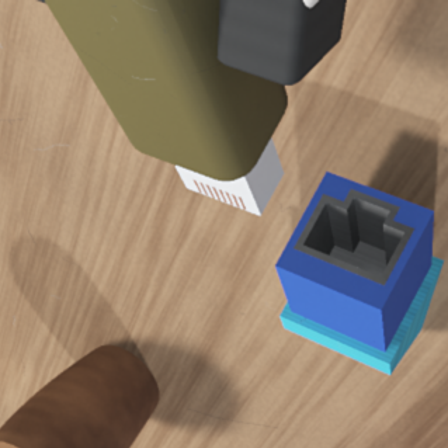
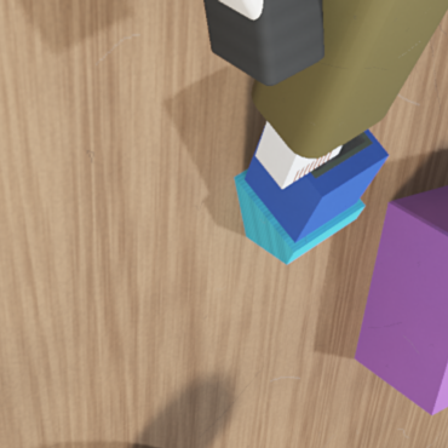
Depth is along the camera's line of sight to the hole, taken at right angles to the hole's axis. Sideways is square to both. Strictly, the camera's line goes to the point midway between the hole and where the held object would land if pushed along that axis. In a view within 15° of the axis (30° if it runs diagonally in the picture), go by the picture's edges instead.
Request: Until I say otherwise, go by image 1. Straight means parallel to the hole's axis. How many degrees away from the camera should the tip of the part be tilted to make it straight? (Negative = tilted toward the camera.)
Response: 2°

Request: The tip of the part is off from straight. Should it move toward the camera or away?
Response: away

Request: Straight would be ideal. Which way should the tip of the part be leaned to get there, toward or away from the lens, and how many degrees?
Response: Away from the lens, 2°

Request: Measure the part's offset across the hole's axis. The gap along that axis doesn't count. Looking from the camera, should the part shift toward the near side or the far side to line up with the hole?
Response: Near side

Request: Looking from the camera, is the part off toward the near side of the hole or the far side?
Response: Far side

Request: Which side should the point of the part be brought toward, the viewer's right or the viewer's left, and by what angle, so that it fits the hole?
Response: The viewer's left, 2°

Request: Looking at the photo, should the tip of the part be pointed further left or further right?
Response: It should be pointed further left.

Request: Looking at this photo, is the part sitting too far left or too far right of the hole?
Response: It's sitting too far left.

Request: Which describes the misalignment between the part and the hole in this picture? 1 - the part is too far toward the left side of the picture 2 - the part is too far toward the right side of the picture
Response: 1

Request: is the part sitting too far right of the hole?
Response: no
